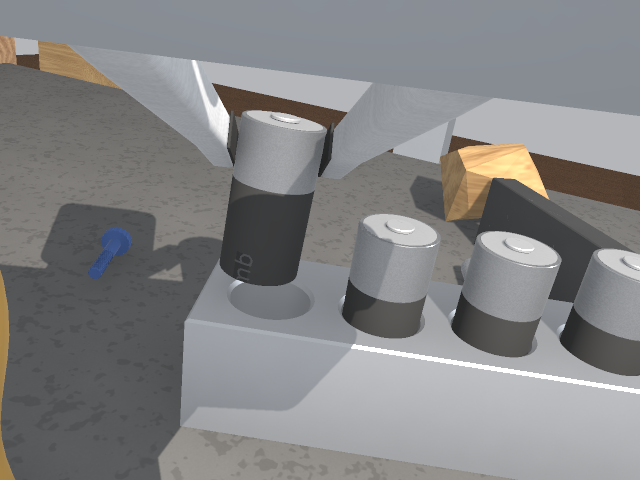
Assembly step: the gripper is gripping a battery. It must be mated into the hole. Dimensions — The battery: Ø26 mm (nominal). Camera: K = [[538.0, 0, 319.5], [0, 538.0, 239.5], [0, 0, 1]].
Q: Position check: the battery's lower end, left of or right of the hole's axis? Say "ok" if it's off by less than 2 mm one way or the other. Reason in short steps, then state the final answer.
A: Tip at (258, 268), hole at (271, 295)
Gap along the axis ≈ 8.3 mm
Pushed straight in, it lands at (256, 289)
Its miss has a component of 15.5 px left
Scale that way ≈ 2.96 px/mm
Offset = 15.5 / 2.96 = 5.2 mm
Final answer: left
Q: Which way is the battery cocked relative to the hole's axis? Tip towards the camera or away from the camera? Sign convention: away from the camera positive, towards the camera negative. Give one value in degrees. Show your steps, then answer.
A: Tip at (258, 268)
50 mm back along its center line: (285, 120)
If it were straight, that would be at (274, 119)
The difference has a component of 1.8 px away from the camera
At about 0.72 px/mm, that's 1.8 / 0.72 = 2.5 mm
Its back end leans asin(2.5 / 50) = 3° that way, so its tip points towards the camera
Final answer: -3
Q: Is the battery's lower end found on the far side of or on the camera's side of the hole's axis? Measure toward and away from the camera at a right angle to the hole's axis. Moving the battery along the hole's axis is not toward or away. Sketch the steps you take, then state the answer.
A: Tip at (258, 268), hole at (271, 295)
Gap along the axis ≈ 8.3 mm
Pushed straight in, it lands at (256, 289)
Its miss has a component of 3.7 px away from the camera
Scale that way ≈ 1.5 px/mm
Offset = 3.7 / 1.5 = 2.5 mm
Final answer: far side
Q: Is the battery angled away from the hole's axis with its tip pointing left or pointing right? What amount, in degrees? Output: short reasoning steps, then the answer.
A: Tip at (258, 268)
50 mm back along its center line: (285, 120)
If it were straight, that would be at (274, 119)
The difference has a component of 10.9 px right
At about 3.36 px/mm, that's 10.9 / 3.36 = 3.2 mm
Its back end leans asin(3.2 / 50) = 4° that way, so its tip points left
Final answer: left, 4°
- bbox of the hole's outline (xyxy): [230, 275, 310, 317]
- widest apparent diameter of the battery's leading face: 78 px
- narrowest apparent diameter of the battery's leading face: 33 px
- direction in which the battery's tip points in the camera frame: [-0.20, 0.91, 0.35]
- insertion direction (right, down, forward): [-0.14, 0.90, 0.41]
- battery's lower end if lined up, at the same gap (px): (273, 273)
